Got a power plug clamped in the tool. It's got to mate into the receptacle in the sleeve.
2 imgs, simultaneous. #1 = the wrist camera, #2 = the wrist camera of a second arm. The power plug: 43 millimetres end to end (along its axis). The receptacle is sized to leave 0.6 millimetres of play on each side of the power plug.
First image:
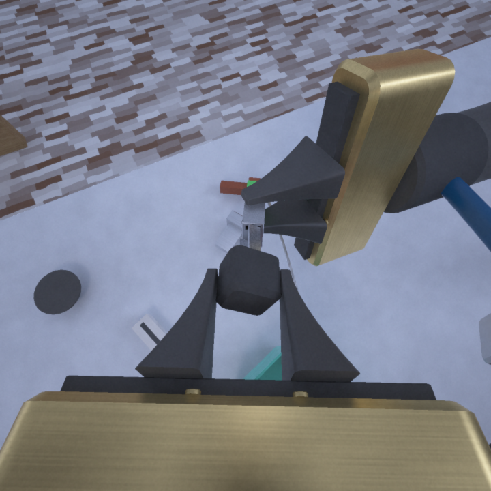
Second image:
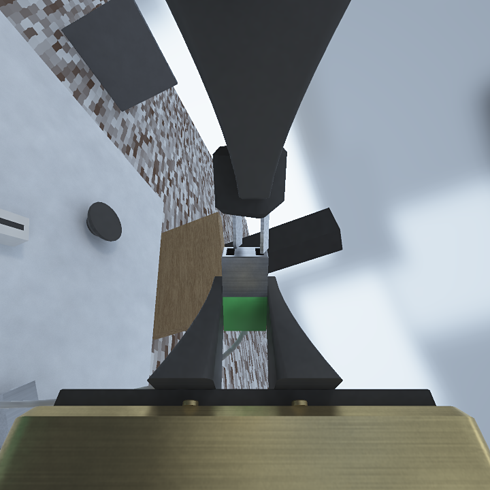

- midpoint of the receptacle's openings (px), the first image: (252, 235)
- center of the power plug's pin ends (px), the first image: (249, 233)
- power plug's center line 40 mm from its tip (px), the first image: (248, 297)
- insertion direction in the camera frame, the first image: [0.08, -0.76, 0.64]
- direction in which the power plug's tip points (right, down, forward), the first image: [0.02, -0.77, 0.64]
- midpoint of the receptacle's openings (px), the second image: (245, 251)
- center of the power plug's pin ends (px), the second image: (250, 249)
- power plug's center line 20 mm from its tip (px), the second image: (251, 205)
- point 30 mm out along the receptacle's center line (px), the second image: (245, 181)
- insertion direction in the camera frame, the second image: [0.00, 0.94, 0.35]
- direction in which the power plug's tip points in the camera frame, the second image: [0.00, 0.91, 0.41]
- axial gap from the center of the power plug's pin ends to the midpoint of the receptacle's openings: 0 mm
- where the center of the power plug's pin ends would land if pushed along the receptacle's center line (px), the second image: (250, 250)
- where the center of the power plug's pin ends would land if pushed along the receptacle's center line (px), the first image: (249, 232)

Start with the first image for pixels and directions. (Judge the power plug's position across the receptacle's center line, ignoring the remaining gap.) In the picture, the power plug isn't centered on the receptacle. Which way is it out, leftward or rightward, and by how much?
Leftward, 2 mm

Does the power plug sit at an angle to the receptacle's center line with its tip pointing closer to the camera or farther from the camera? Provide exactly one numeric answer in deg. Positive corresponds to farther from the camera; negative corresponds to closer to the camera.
0

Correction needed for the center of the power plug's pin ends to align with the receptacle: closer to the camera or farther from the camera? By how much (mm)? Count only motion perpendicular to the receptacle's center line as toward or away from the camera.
farther, 2 mm

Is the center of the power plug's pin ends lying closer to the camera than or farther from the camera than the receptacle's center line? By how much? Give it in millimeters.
closer, 2 mm

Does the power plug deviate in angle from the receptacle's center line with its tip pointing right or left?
left

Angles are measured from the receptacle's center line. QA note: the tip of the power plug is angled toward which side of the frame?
Left

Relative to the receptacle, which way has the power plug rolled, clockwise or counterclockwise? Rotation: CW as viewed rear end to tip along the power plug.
clockwise

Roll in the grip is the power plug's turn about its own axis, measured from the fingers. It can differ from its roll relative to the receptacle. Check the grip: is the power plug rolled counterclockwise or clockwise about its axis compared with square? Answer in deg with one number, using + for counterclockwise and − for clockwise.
-25
